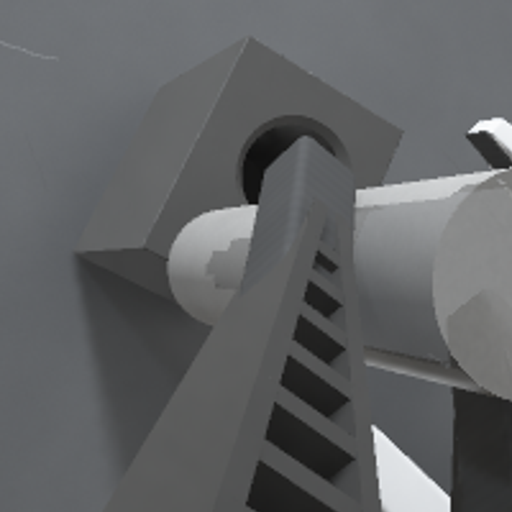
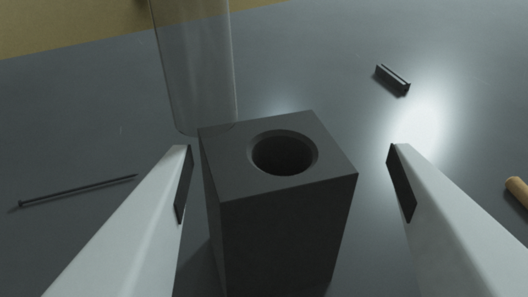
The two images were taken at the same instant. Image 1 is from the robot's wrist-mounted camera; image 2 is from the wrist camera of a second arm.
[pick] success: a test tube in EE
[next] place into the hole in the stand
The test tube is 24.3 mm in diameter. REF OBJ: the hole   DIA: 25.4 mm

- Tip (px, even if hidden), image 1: [224, 267]
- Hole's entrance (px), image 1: [296, 177]
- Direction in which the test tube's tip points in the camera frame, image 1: [-0.41, 0.07, 0.91]
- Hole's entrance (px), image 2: [282, 151]
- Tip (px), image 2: [206, 120]
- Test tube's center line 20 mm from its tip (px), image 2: [199, 73]
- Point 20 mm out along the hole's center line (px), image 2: [285, 110]
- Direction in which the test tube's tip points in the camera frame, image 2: [0.03, 0.78, 0.62]
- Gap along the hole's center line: 14 mm
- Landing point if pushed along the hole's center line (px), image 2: [209, 147]
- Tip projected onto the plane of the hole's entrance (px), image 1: [205, 267]
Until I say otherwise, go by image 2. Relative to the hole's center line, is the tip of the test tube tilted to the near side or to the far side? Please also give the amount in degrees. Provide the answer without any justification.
1.8° to the near side
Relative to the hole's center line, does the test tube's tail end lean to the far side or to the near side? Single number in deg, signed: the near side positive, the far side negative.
-1.8
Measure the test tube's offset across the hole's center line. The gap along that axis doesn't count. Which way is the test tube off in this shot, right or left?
It's off to the left.
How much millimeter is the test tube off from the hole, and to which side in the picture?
30 mm to the left
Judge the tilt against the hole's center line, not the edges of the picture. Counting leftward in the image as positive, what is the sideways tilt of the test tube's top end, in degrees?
2.6°
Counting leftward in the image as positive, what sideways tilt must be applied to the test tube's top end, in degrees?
-2.6°
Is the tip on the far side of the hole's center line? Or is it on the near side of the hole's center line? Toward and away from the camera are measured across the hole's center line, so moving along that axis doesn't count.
Far side
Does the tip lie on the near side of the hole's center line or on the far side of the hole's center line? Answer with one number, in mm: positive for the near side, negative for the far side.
-3
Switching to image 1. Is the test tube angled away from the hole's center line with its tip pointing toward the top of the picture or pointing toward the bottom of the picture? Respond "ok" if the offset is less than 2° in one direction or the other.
ok
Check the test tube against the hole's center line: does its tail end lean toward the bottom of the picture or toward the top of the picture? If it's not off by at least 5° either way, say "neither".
neither
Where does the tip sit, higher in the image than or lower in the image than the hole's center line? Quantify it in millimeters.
18 mm lower
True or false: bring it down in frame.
False
